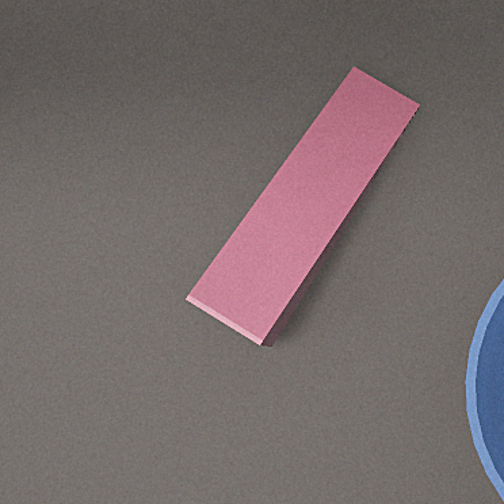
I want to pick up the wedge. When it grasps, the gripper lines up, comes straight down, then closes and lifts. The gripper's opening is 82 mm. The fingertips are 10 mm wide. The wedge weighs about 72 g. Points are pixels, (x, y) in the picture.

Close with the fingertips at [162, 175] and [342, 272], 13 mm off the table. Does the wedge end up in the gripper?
Yes.
